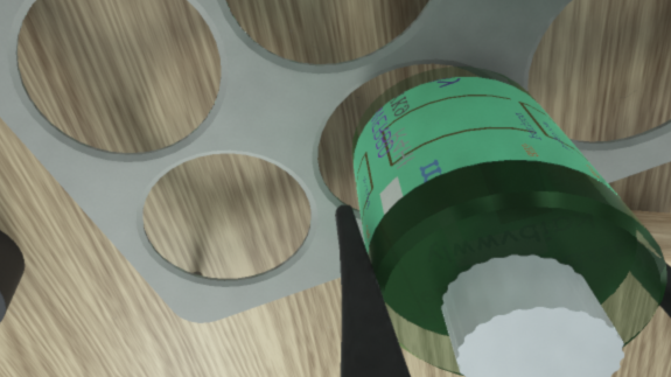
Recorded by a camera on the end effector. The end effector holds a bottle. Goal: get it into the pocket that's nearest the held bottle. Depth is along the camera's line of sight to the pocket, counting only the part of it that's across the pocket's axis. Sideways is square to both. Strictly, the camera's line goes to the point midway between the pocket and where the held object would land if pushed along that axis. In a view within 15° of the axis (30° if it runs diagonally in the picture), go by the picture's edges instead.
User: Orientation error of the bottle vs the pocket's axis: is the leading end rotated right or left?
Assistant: right

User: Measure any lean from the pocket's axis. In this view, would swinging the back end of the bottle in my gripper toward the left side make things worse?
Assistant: Yes

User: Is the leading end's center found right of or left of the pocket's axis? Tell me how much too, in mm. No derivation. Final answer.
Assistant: right, 9 mm

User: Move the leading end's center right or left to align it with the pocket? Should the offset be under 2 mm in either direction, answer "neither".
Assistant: left

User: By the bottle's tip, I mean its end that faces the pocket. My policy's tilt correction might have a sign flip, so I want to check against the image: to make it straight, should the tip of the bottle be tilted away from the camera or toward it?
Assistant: The tip should be tilted toward the camera.

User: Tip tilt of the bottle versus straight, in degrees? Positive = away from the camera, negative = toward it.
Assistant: +5.4°

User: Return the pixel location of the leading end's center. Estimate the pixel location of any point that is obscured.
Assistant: [443, 145]

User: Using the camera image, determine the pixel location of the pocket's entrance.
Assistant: [412, 150]

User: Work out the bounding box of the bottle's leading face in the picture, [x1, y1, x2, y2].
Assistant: [357, 70, 534, 209]

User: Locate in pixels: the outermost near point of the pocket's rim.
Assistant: [367, 83]

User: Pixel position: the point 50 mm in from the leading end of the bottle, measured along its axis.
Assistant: [497, 269]

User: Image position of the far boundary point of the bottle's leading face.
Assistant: [477, 201]

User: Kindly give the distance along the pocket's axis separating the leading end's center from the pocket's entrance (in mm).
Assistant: 4 mm

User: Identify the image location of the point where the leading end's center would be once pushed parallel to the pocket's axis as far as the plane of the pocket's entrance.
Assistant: [438, 138]
